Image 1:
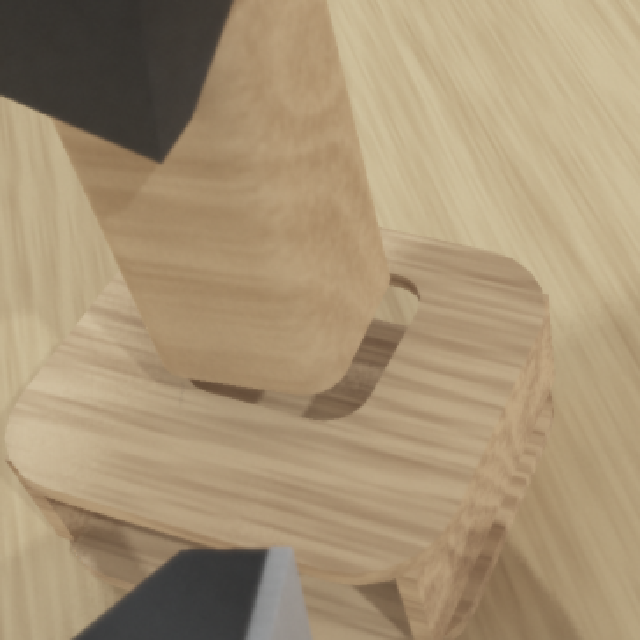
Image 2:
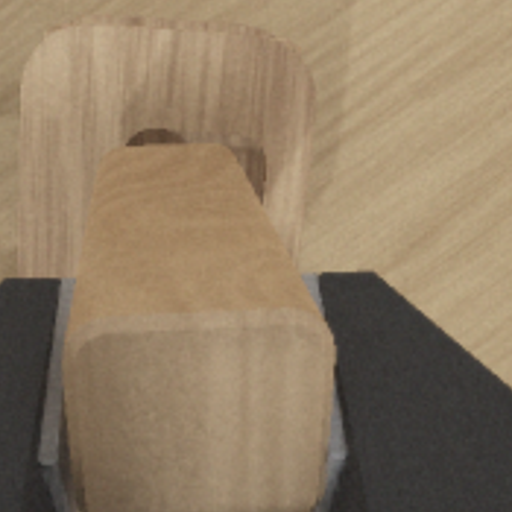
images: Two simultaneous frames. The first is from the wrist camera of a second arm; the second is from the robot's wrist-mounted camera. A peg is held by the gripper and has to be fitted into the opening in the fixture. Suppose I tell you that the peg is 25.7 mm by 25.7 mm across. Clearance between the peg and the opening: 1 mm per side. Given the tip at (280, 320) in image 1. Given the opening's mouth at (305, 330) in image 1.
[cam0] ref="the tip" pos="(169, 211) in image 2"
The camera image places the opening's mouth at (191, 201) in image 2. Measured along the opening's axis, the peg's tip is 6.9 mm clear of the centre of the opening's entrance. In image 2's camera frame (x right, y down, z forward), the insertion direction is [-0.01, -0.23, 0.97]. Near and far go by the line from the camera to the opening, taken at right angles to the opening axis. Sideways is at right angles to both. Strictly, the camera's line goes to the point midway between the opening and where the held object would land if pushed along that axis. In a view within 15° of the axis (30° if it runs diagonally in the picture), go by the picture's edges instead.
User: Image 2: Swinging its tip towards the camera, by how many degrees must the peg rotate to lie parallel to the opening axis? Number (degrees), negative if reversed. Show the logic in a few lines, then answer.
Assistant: Tip at (169, 211)
50 mm back along its center line: (185, 325)
If it were straight, that would be at (166, 337)
The difference has a component of 10.4 px closer to the camera
At about 7.04 px/mm, that's 10.4 / 7.04 = 1.5 mm
Its tail end leans asin(1.5 / 50) = 2° that way, so its tip points farther from the camera
=> 2
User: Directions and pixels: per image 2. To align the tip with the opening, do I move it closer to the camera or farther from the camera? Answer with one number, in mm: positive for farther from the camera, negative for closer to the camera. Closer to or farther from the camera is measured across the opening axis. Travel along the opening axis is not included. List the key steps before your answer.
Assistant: Image 2: tip at (169, 211), opening at (191, 201)
Image 1: tip at (280, 320), opening at (305, 330)
Let g be the gap along the axis, d the offset away from image 2's camera, and s the offset to the right in image 2
s ≈ -4.3 mm
In image 2 it looks 1.6 mm out along the axis: 0.31 g + 0.95 d + 0.04 s = 1.6
In image 1 it looks 2.3 mm out along the axis: 0.68 g - 0.41 d + 0.6 s = 2.3
Solving: g = 6.9 mm, d = -0.4 mm
=> 0.4
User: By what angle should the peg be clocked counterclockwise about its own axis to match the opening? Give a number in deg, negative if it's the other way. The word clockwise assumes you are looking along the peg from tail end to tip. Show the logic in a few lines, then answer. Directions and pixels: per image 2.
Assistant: Across its tip, its midline runs from (105, 213) to (232, 209)
Matched to the opening, that would run from (105, 208) to (232, 214)
So it's rolled about 5° counterclockwise
=> -5
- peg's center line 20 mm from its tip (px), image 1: (242, 207)
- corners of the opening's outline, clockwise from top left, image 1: (265, 244), (433, 282), (351, 429), (169, 382)
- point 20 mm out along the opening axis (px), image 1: (272, 229)
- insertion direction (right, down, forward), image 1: [0.04, 0.65, 0.76]
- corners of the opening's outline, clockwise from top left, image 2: (124, 126), (269, 136), (255, 271), (116, 262)
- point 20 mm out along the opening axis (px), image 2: (194, 237)
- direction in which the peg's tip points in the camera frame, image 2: [-0.06, -0.20, 0.98]
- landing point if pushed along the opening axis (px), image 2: (169, 200)
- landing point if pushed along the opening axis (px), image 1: (291, 353)
